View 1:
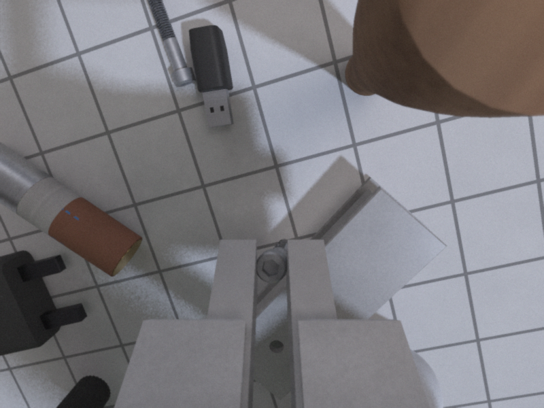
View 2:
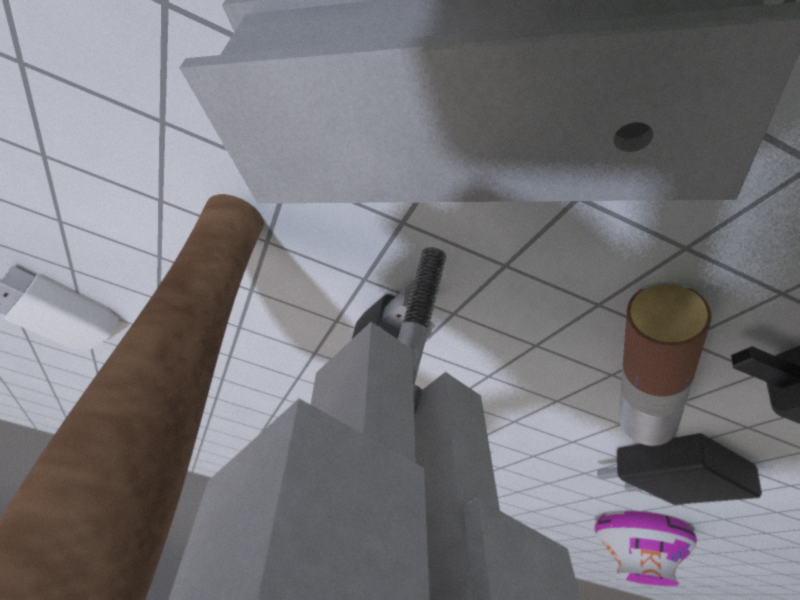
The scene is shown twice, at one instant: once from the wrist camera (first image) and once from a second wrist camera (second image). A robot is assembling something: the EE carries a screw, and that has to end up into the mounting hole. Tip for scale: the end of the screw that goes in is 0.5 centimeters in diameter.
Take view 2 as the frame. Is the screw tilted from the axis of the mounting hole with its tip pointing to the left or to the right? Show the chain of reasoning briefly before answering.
Tip at (434, 253)
10 mm back along its center line: (422, 300)
If it were straight, that would be at (426, 296)
The difference has a component of 5.2 px to the left
At about 5.46 px/mm, that's 5.2 / 5.46 = 1.0 mm
Its tail end leans asin(1.0 / 10) = 6° that way, so its tip points to the right
So: right

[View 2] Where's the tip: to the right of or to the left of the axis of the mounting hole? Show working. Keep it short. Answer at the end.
Tip at (434, 253), mounting hole at (633, 137)
Gap along the axis ≈ 2.8 mm
Pushed straight in, it lands at (436, 241)
Its miss has a component of 182.9 px to the left
Scale that way ≈ 6.11 px/mm
Offset = 182.9 / 6.11 = 29.9 mm
So: left

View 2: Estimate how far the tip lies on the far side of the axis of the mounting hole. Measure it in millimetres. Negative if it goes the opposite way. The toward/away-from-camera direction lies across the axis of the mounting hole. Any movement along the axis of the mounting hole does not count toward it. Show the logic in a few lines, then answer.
View 2: tip at (434, 253), mounting hole at (633, 137)
View 1: tip at (284, 246), mounting hole at (276, 346)
Let g be the gap along the axis, d the offset away from view 2's camera, and s the offset to the right in view 2
s ≈ -29.9 mm
In view 2 it looks 14.5 mm out along the axis: 0.64 g + 0.74 d + 0.21 s = 14.5
In view 1 it looks -30.4 mm out along the axis: 0.58 g - 0.5 d + 0.64 s = -30.4
Solving: g = 2.7 mm, d = 25.7 mm
So: 25.7

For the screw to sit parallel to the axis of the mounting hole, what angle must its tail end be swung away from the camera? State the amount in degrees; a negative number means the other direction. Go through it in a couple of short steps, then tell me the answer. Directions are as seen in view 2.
Tip at (434, 253)
10 mm back along its center line: (422, 300)
If it were straight, that would be at (426, 296)
The difference has a component of 5.2 px further from the camera
At about 3.14 px/mm, that's 5.2 / 3.14 = 1.7 mm
Its tail end leans asin(1.7 / 10) = 10° that way, so its tip points nearer to the camera
So: -10
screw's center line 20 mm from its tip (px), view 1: (276, 258)
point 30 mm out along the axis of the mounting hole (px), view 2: (647, 314)
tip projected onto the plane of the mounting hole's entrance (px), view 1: (284, 243)
